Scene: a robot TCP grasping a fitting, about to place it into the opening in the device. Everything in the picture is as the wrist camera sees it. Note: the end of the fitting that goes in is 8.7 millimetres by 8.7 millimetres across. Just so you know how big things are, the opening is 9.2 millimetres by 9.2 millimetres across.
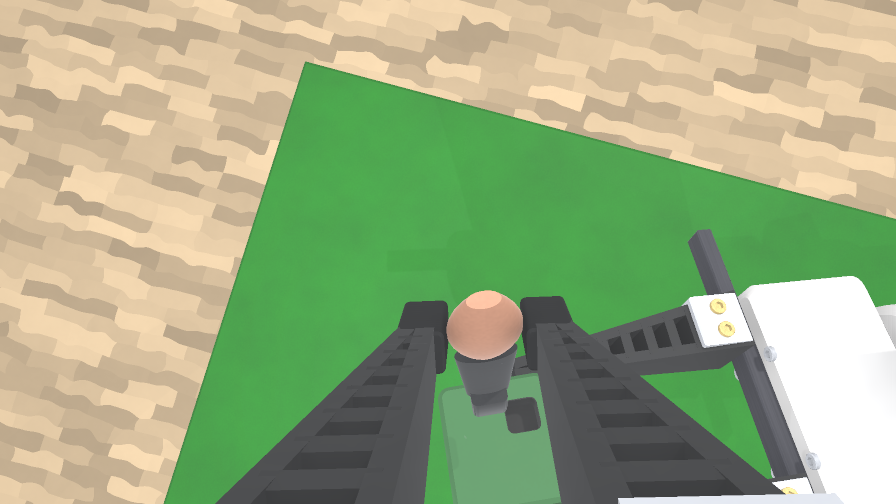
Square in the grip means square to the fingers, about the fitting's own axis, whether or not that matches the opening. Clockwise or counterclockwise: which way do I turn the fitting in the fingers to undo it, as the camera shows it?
clockwise
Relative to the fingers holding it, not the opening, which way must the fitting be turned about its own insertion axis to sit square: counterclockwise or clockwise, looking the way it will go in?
Clockwise
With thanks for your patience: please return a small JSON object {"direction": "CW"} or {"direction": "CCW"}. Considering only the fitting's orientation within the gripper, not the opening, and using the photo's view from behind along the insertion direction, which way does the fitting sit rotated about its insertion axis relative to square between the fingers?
{"direction": "CCW"}
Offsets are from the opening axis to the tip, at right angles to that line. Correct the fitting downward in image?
No
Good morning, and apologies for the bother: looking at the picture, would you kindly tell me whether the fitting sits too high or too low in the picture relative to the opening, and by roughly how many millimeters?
Too low, by 1.5 mm
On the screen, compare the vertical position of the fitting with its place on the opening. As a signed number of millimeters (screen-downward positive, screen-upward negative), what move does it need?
-1.5 mm
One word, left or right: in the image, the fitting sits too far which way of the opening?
left
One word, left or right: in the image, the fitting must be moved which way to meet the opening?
right
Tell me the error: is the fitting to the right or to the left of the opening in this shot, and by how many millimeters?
To the left, 9.6 millimeters
